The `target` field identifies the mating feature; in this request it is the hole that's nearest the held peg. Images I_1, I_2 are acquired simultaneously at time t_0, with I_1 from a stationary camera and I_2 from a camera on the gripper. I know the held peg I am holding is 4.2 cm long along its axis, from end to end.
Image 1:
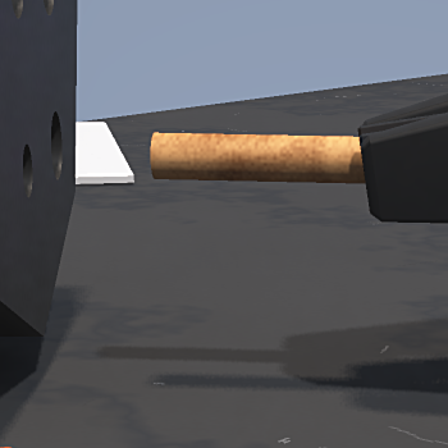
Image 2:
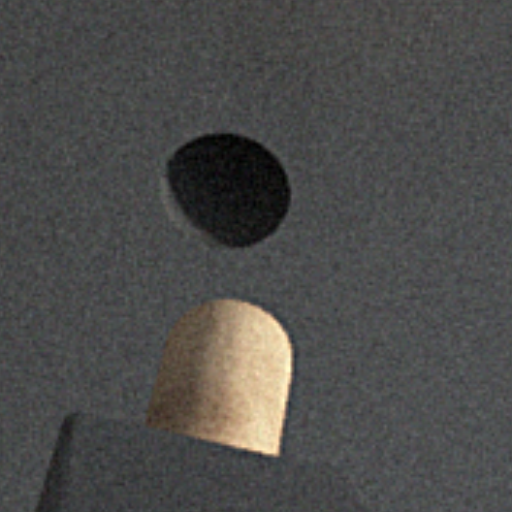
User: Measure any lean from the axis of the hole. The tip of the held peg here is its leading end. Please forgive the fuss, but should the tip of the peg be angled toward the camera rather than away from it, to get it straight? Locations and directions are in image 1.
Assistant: Yes
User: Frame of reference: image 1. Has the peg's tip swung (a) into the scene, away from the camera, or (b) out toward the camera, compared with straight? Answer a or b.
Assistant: a
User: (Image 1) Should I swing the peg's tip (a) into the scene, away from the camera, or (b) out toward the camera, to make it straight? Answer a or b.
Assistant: b
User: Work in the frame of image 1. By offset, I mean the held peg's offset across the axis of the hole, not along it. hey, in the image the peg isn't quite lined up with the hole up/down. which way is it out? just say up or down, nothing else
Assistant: up
